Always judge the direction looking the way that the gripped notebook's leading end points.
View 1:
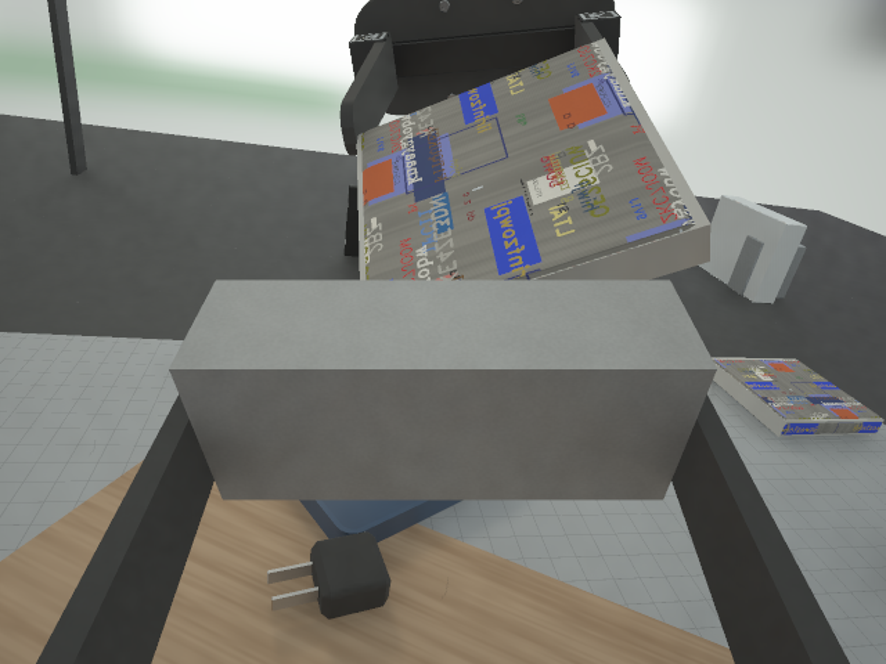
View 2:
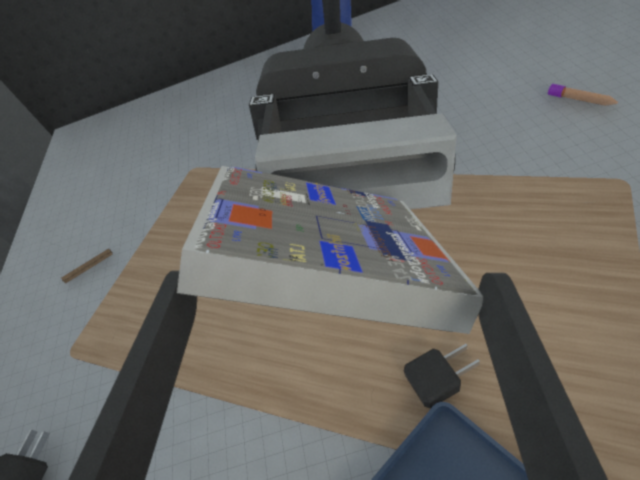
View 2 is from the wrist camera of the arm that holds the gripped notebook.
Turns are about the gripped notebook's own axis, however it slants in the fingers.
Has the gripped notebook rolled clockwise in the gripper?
Yes
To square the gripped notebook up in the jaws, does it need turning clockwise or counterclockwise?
Counterclockwise
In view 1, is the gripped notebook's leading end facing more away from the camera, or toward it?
Toward
